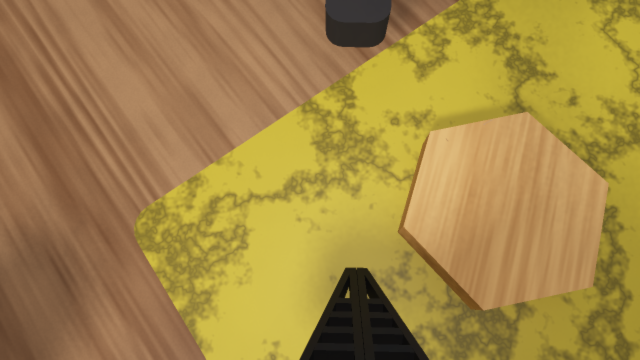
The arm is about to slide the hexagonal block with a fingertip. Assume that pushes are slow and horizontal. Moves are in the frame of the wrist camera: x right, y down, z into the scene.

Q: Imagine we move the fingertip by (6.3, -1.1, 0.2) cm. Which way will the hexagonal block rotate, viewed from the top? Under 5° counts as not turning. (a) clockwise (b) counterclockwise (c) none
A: b

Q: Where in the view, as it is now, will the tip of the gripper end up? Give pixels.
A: (514, 244)

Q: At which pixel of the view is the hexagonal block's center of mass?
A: (499, 208)

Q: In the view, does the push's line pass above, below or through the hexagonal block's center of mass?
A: Below it
